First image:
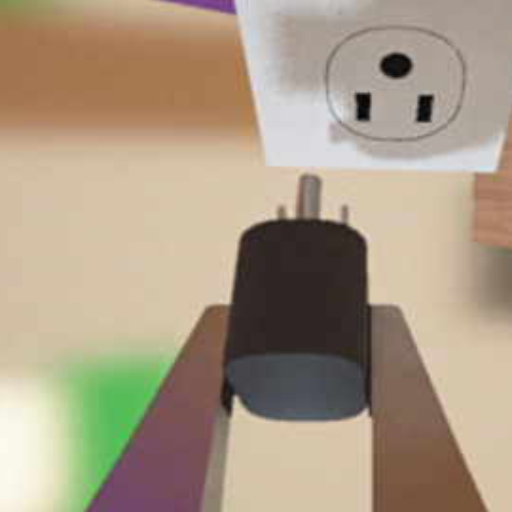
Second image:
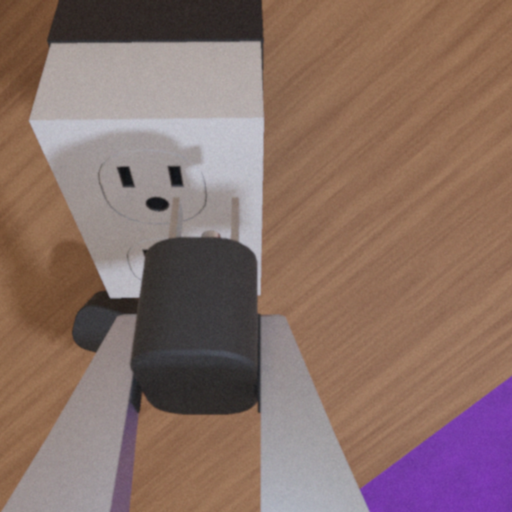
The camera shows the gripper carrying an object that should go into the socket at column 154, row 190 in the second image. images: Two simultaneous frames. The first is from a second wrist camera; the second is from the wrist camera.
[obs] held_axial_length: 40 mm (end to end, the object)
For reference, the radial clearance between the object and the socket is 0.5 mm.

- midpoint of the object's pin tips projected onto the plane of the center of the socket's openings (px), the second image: [210, 158]
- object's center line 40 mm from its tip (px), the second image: [198, 387]
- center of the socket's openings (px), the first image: [394, 89]
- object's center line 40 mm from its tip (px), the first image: [300, 390]
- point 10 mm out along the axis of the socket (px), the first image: [394, 125]
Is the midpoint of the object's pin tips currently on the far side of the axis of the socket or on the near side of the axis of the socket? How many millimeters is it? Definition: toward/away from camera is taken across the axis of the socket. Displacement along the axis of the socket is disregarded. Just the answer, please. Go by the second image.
near side, 14.0 mm
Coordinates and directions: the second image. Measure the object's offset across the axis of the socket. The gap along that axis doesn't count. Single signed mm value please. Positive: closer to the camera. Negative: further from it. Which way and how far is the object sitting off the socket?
14.0
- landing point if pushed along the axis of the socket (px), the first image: [319, 128]
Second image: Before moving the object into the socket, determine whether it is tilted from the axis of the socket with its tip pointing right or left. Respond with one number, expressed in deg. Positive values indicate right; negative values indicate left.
1.6
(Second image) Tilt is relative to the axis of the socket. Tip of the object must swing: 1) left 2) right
1
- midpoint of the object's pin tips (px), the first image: [312, 198]
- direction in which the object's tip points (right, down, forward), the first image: [0.00, -0.84, 0.54]
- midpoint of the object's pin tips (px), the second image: [209, 219]
